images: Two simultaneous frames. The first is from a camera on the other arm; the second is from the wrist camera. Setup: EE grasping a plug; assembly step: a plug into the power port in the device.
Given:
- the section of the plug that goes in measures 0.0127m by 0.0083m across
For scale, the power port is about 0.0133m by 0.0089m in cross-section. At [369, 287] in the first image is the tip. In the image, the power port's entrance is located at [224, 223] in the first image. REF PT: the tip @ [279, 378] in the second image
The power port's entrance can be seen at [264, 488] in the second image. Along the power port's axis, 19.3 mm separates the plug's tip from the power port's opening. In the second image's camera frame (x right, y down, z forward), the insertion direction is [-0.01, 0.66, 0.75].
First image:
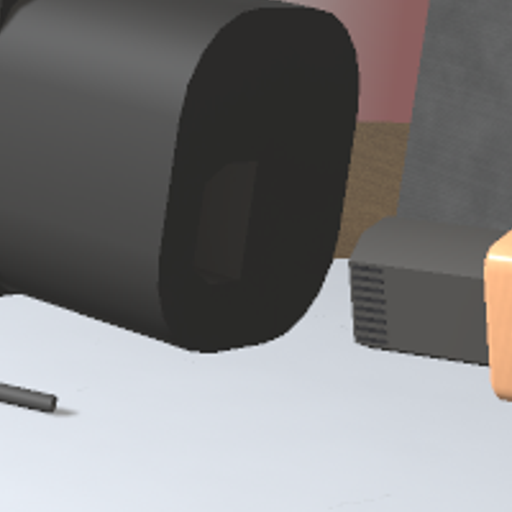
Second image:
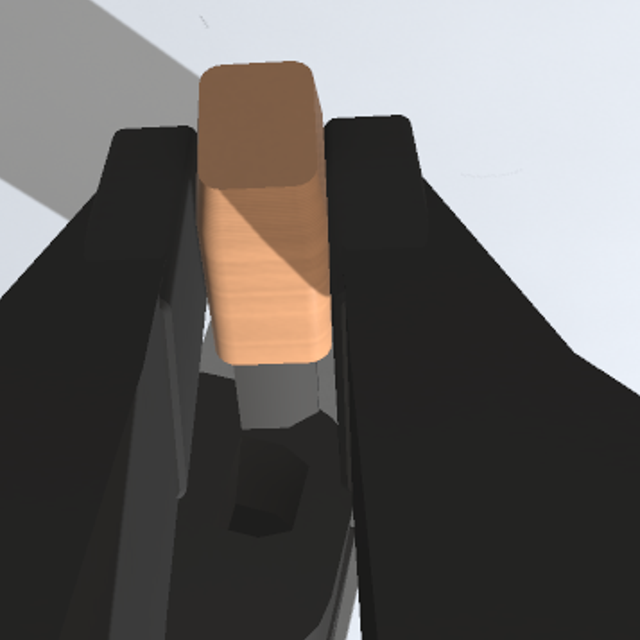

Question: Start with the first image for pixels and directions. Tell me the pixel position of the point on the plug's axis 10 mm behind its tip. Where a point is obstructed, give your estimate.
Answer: [457, 299]
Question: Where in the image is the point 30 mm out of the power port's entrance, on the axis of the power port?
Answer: [461, 292]
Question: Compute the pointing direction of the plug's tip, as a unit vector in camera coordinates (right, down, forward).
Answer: [-0.85, -0.05, 0.53]
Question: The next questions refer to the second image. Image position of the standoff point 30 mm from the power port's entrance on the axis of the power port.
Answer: [281, 333]
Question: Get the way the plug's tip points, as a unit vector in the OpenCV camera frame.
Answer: [0.11, 0.59, 0.80]
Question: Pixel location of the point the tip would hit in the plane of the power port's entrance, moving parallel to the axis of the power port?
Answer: [268, 474]
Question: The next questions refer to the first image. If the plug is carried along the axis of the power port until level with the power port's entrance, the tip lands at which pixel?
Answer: [221, 243]
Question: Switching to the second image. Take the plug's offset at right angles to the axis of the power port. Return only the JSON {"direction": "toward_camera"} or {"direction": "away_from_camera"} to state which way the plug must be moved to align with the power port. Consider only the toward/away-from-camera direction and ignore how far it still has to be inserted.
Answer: {"direction": "toward_camera"}
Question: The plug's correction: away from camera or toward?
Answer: Toward the camera.
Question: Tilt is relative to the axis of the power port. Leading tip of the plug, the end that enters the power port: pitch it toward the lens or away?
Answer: Toward the lens
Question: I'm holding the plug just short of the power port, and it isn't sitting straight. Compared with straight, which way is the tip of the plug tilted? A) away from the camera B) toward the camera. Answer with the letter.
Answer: A
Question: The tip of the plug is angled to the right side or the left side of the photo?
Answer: It is angled to the right side.
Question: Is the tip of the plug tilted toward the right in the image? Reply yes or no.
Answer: yes
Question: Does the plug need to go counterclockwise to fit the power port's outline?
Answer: No
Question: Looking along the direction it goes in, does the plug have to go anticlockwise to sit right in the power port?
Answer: No
